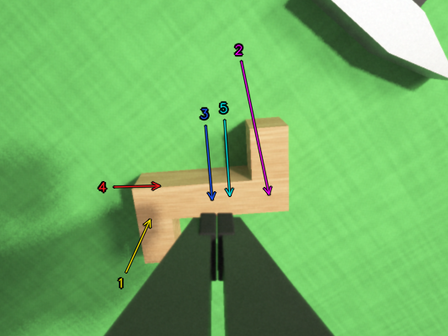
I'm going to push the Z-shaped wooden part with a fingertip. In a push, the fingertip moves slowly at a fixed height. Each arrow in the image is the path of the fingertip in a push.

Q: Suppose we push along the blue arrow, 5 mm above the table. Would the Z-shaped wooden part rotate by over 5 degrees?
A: No
